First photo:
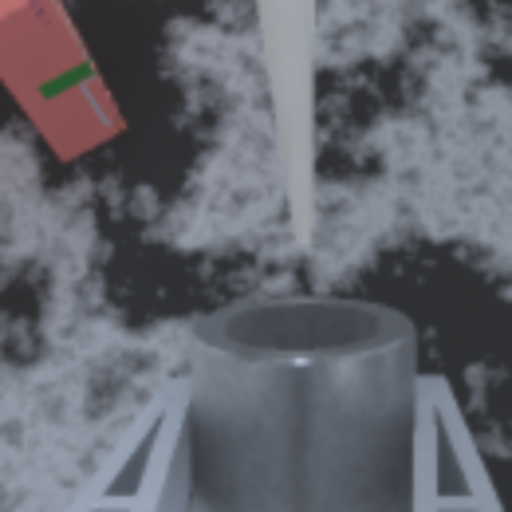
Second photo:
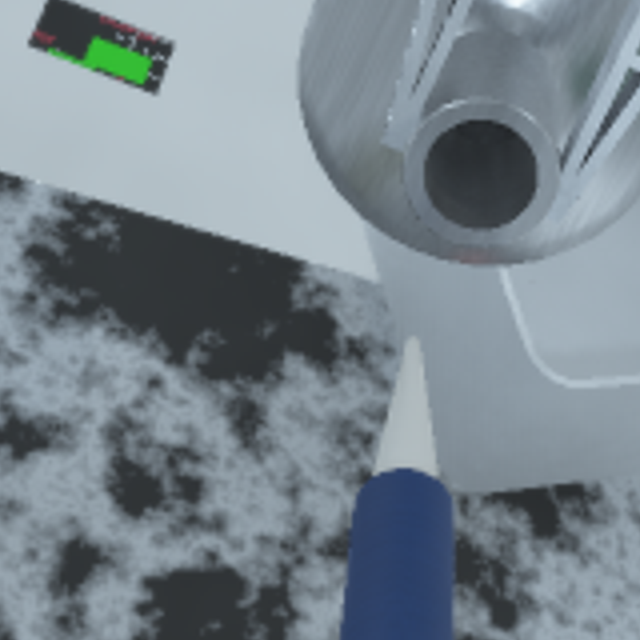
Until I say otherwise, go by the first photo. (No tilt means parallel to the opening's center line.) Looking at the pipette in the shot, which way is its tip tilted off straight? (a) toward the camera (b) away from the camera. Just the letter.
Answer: a

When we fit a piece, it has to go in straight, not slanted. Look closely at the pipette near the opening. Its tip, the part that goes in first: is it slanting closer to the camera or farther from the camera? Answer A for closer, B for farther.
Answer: A

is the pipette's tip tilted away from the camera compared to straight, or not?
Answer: no

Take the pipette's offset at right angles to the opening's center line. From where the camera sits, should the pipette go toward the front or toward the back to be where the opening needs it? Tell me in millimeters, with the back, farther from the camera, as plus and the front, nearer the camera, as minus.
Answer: -26 mm

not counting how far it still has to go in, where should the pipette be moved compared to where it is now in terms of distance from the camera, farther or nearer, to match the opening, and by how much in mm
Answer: nearer, 26 mm

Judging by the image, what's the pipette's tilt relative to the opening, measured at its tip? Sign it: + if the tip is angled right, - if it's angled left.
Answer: 4°
